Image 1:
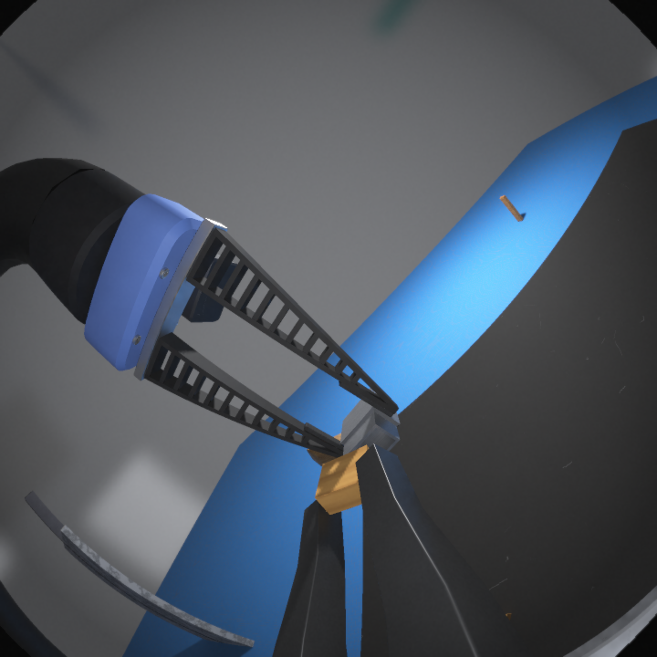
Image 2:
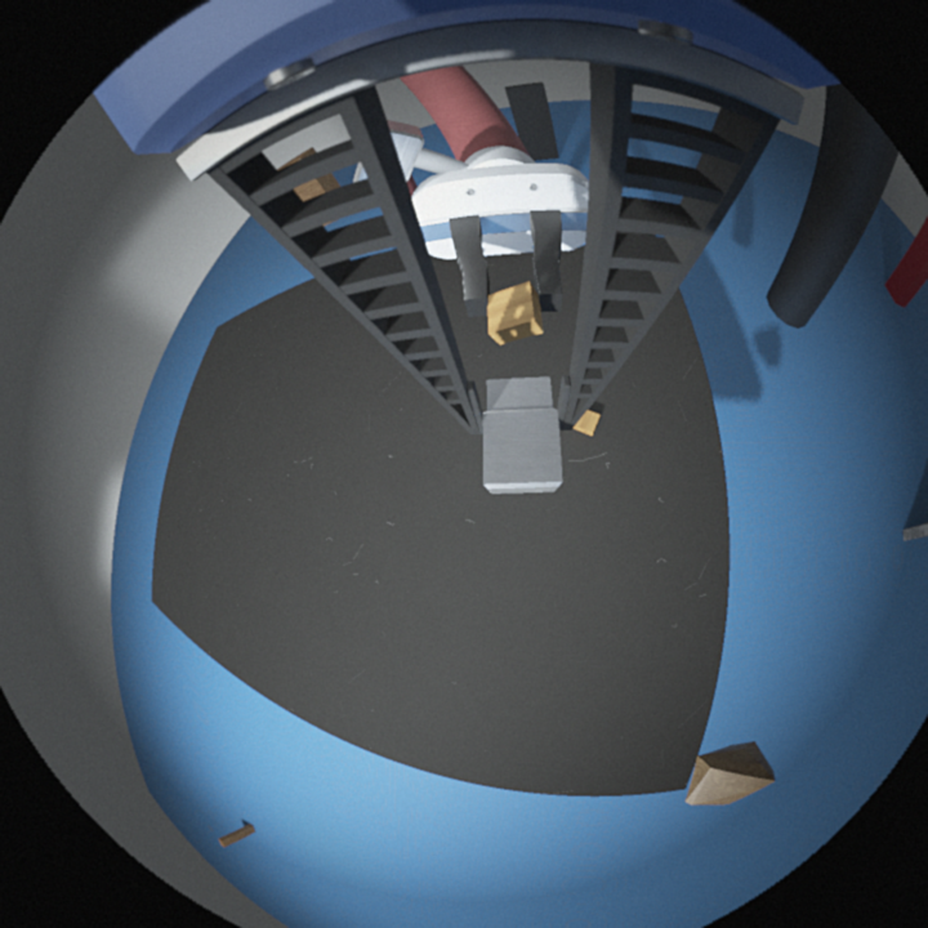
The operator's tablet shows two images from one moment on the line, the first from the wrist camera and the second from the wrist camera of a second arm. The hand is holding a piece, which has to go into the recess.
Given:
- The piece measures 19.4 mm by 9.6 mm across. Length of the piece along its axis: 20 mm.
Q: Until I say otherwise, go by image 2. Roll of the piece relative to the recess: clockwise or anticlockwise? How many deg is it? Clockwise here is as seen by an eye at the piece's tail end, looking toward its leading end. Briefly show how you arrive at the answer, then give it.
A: Across its leading end, its midline runs from (494, 339) to (539, 327)
Matched to the recess, that would run from (491, 334) to (540, 332)
So it's rolled about 23° clockwise
So: 23° clockwise
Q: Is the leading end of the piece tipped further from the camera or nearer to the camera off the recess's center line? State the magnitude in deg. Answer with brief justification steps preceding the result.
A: Leading end at (516, 333)
20 mm back along its center line: (513, 295)
If it were straight, that would be at (513, 295)
The difference has a component of 0.4 px nearer to the camera
At about 1.5 px/mm, that's 0.4 / 1.5 = 0.3 mm
Its tail end leans asin(0.3 / 20) = 1° that way, so its leading end points further from the camera
So: 1° further
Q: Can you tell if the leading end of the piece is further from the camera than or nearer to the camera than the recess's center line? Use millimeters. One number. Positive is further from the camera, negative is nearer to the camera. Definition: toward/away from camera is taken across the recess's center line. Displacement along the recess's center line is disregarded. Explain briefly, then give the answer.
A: Image 2: leading end at (516, 333), recess at (518, 386)
Image 1: leading end at (350, 463), recess at (370, 450)
Let g be the gap along the axis, d the offset away from image 2's camera, and s the offset to the right in image 2
s ≈ 0.4 mm
In image 2 it looks 21.1 mm out along the axis: 0.91 g - 0.42 d = 21.1
In image 1 it looks 4.6 mm out along the axis: 0.56 g + 0.55 d + 0.61 s = 4.6
Solving: g = 18.3 mm, d = -10.7 mm
So: -10.7
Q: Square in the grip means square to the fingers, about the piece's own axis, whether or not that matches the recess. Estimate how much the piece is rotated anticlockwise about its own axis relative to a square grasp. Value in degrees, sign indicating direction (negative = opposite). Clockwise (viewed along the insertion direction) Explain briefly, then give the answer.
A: Across its leading end, its midline runs from (494, 339) to (539, 327)
Square in the fingers, that would run from (491, 334) to (540, 332)
So it's rolled about 23° clockwise
So: -23
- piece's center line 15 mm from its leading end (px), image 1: (348, 488)
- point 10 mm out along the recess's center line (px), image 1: (371, 462)
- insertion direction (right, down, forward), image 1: [0.12, -0.16, 0.98]
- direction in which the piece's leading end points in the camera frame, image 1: [0.13, -0.15, 0.98]
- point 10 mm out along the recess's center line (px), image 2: (517, 364)
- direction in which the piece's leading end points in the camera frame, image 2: [0.00, 0.98, -0.21]
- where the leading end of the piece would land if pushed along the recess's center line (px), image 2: (519, 373)
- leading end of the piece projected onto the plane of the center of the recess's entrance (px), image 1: (351, 439)
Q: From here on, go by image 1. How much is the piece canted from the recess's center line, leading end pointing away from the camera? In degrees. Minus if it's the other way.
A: 0
